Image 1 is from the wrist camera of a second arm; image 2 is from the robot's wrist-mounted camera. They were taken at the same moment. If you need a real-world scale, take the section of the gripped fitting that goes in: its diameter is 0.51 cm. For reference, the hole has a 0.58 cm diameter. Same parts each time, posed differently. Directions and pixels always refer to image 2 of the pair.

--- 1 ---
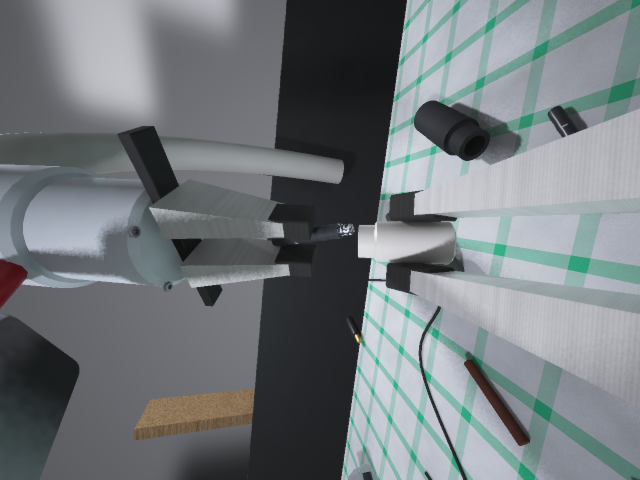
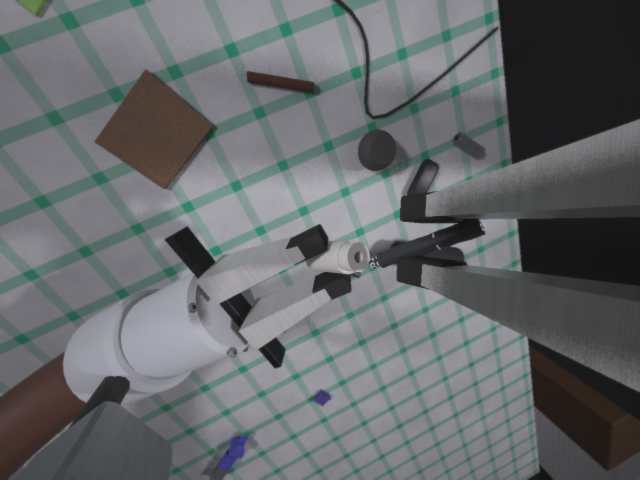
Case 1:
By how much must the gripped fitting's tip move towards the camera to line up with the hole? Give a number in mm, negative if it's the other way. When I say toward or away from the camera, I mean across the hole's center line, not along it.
5

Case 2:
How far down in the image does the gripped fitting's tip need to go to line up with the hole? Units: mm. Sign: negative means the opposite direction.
-3

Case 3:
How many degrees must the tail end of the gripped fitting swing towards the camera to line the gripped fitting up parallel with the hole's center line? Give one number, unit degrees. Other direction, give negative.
12
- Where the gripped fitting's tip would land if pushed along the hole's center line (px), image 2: (366, 263)

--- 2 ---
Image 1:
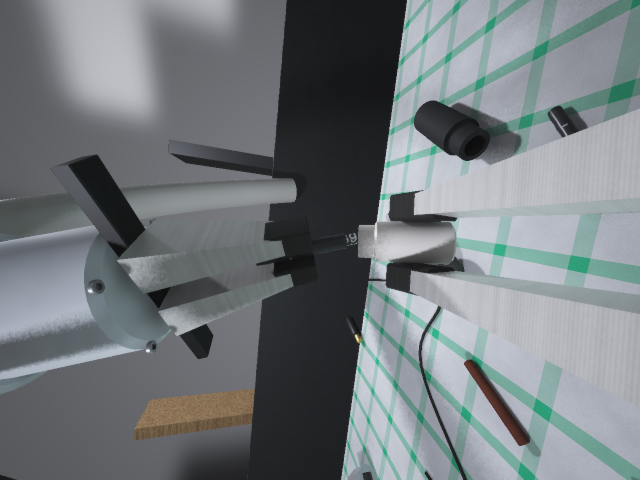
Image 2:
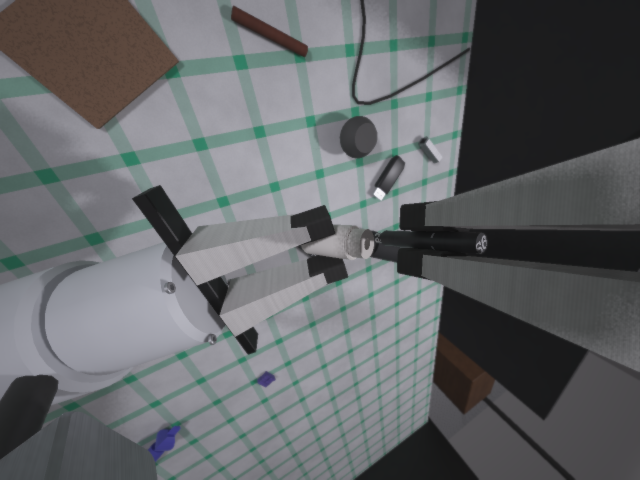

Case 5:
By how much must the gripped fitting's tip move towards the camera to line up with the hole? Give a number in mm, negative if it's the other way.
7

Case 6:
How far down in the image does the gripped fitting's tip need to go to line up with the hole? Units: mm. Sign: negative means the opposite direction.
4

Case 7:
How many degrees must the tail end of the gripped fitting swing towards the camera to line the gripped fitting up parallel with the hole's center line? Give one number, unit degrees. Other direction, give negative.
-20
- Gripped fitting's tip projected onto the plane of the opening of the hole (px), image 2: (374, 237)

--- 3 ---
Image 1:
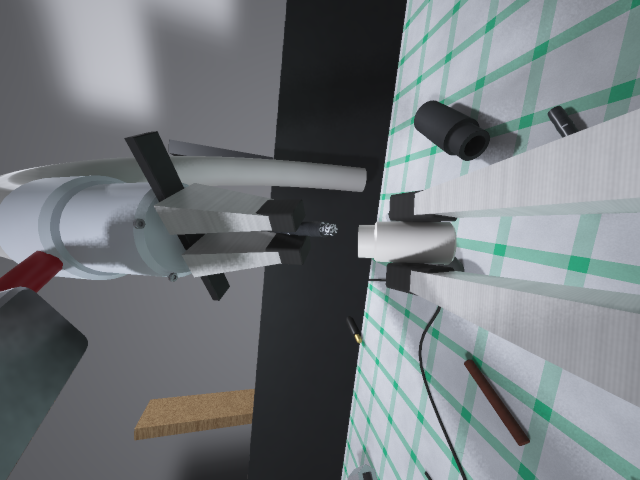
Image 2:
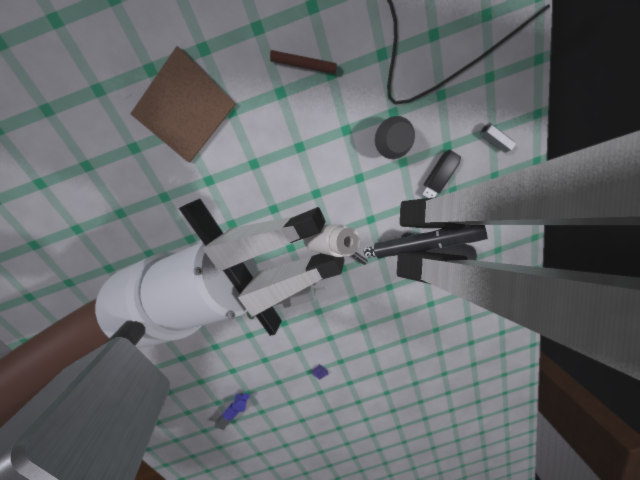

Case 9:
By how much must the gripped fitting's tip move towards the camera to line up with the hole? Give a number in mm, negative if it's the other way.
3

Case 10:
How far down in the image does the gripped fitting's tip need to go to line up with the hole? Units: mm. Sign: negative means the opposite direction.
-4

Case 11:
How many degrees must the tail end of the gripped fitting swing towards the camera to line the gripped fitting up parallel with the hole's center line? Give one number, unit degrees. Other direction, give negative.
28
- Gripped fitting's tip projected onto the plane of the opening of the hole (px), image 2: (351, 250)

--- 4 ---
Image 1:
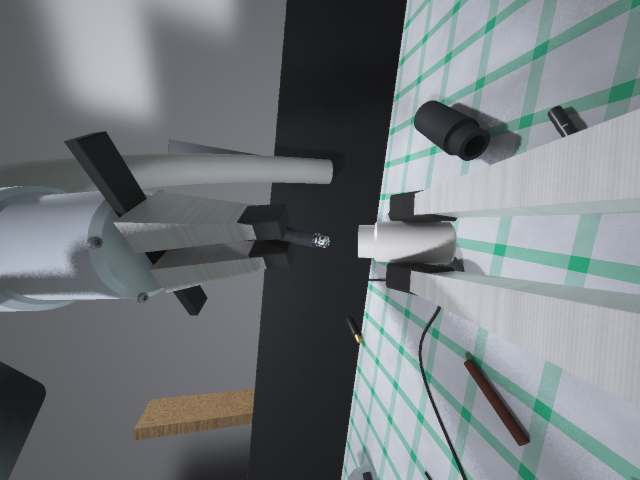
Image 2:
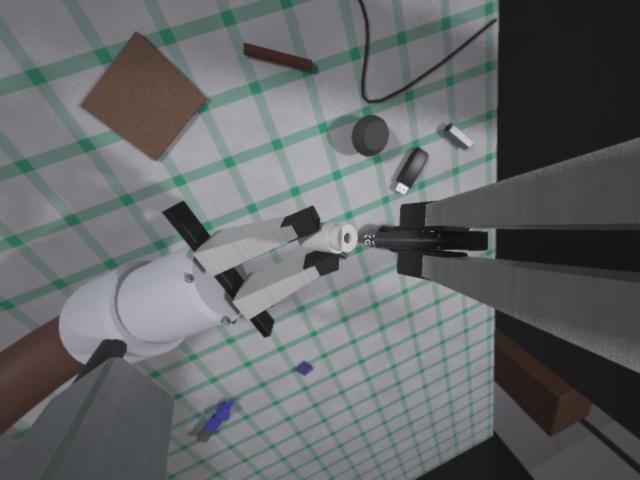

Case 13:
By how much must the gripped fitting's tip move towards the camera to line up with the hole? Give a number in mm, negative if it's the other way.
-2

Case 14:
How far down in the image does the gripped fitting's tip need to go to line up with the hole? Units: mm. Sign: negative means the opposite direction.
0

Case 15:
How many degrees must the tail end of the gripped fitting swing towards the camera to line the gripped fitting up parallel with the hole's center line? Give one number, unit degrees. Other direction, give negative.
18
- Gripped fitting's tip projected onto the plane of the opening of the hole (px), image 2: (345, 238)

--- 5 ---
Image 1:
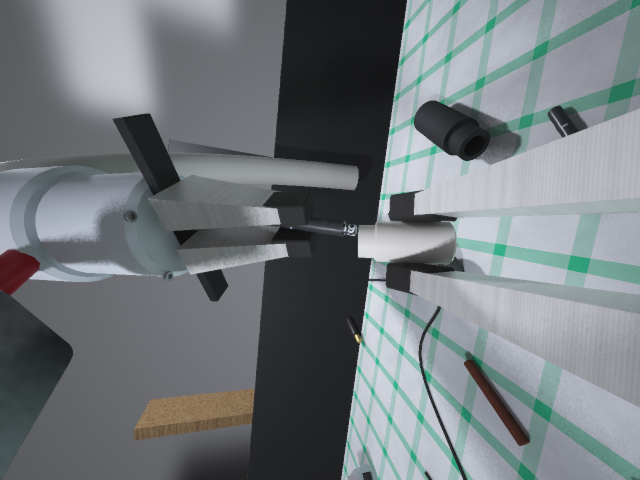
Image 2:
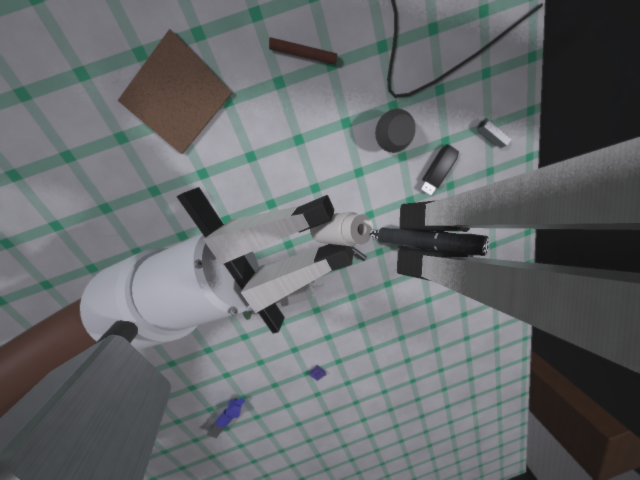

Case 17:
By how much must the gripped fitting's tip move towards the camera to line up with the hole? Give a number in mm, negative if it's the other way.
5

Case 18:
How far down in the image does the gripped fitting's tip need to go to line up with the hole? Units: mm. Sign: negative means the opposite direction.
-2

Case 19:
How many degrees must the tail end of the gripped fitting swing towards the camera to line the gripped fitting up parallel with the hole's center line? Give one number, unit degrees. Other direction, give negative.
9
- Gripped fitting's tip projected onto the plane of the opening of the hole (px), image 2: (370, 234)

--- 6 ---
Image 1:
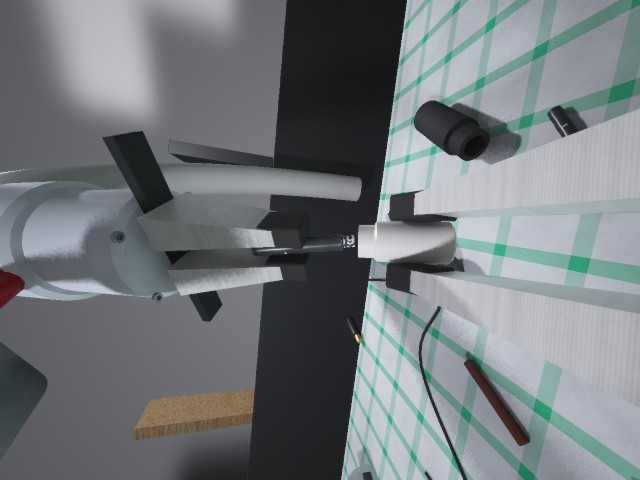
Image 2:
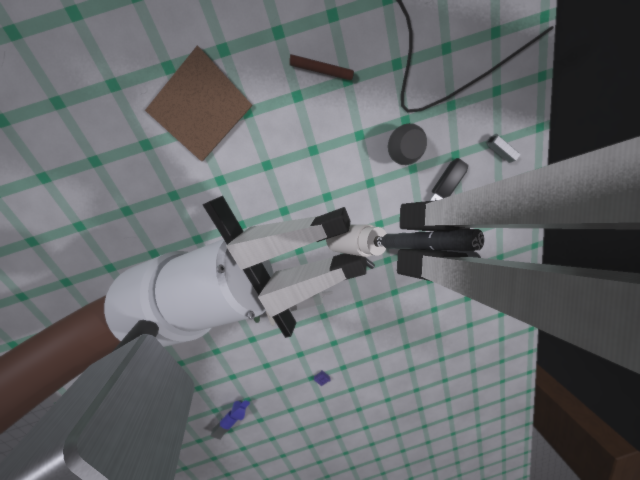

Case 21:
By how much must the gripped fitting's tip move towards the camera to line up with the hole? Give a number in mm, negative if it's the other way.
0

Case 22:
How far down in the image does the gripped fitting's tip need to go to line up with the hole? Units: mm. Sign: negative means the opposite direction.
0

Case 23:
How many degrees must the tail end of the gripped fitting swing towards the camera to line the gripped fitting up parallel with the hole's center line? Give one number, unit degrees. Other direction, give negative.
-5
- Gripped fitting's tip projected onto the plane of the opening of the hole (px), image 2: (377, 241)
